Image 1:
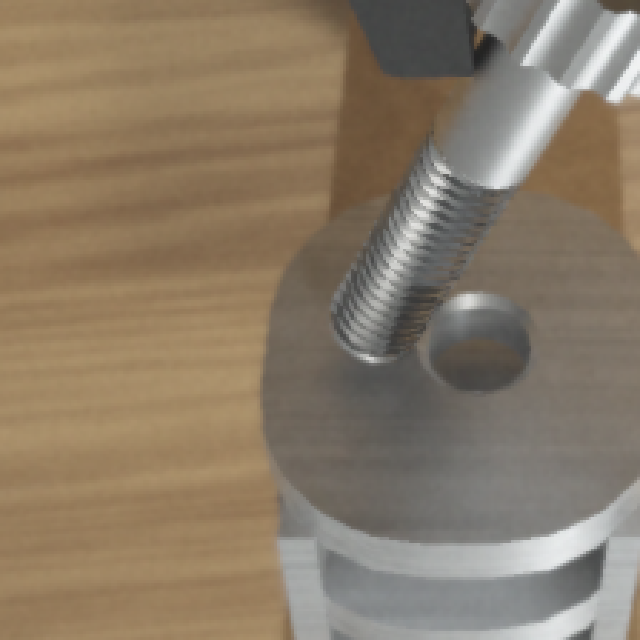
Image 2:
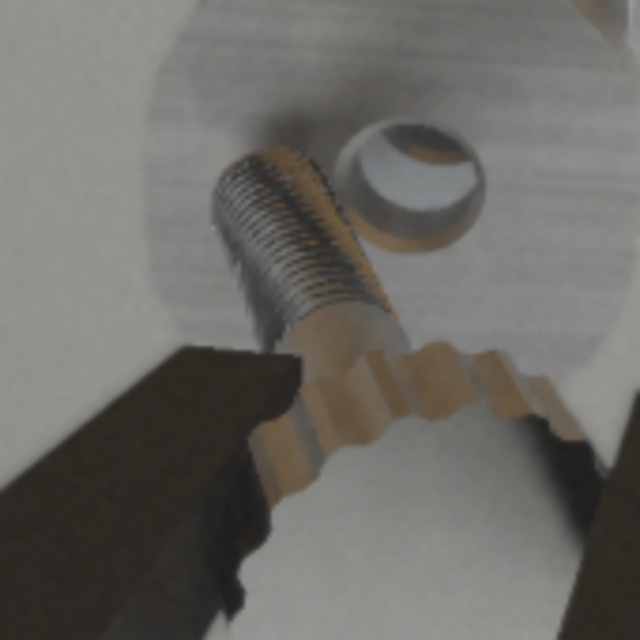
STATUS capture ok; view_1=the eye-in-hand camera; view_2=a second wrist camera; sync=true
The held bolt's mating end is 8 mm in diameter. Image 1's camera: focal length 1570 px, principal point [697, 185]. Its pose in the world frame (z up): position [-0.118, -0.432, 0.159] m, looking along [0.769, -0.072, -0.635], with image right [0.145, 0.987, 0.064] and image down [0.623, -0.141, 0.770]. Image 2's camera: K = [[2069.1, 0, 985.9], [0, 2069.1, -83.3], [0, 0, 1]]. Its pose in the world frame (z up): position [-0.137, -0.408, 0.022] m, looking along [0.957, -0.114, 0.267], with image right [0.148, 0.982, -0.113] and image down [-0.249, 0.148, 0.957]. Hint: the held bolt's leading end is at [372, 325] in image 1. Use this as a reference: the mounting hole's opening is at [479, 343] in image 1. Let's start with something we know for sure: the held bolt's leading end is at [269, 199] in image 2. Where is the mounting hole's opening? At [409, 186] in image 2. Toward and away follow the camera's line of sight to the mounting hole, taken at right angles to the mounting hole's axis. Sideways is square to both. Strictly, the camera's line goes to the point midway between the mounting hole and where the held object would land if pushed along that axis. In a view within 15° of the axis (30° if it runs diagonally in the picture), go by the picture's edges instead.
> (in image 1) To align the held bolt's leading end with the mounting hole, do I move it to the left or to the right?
Right
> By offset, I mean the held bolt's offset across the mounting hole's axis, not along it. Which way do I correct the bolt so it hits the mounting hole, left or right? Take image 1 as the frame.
right
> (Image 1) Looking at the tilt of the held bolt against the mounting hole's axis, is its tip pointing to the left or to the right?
Left
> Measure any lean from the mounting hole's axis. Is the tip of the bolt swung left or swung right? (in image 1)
It's swung left.
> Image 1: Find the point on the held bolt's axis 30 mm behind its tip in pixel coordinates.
[513, 95]
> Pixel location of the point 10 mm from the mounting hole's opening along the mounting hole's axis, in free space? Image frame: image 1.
[480, 273]
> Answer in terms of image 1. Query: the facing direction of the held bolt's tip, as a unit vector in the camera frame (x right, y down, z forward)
[-0.47, 0.60, 0.65]
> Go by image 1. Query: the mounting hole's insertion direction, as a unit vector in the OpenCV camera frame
[-0.12, 0.64, 0.76]
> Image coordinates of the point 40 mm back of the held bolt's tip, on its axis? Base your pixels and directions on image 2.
[402, 502]
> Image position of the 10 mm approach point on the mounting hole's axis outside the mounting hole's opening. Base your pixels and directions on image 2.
[385, 248]
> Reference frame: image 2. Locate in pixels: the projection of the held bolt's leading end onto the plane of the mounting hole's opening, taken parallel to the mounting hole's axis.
[278, 182]
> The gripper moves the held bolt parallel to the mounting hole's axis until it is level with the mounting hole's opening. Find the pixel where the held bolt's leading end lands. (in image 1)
[373, 344]
